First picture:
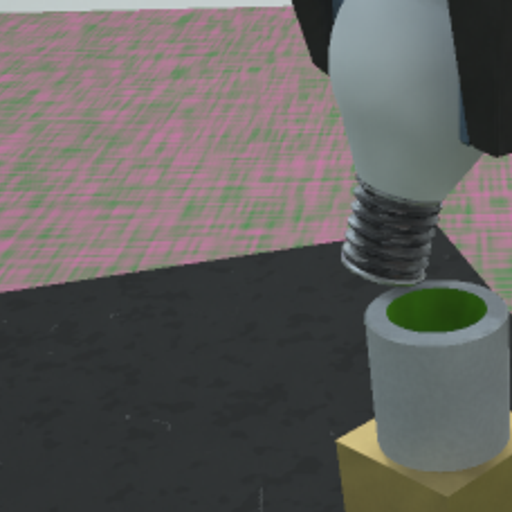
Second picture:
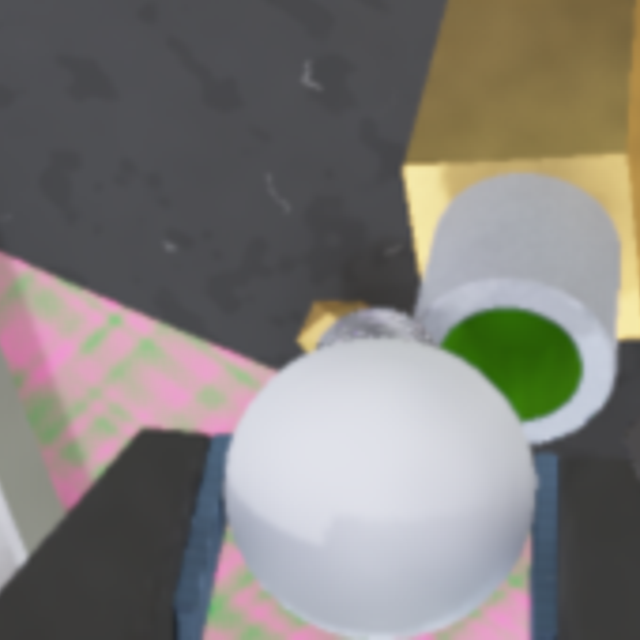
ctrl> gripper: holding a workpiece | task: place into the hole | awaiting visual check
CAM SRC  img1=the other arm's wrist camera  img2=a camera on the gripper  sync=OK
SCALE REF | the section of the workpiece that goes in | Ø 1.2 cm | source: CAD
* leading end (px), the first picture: x=382, y=269
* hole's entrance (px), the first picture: x=436, y=309
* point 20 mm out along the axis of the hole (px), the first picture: x=427, y=153
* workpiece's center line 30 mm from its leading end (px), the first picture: x=434, y=35
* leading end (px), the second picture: x=375, y=365
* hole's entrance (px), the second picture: x=510, y=366
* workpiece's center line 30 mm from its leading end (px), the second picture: x=380, y=508
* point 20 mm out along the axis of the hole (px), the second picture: x=489, y=505
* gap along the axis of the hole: 1.7 mm
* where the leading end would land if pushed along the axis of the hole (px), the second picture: x=378, y=355
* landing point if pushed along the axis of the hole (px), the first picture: x=383, y=281

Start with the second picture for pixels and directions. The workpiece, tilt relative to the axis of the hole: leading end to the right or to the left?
left

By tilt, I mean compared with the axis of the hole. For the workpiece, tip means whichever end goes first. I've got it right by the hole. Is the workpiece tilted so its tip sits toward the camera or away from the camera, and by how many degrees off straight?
Tip away from the camera, 16°

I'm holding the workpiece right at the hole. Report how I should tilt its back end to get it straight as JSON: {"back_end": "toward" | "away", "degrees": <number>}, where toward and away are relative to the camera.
{"back_end": "away", "degrees": 16}
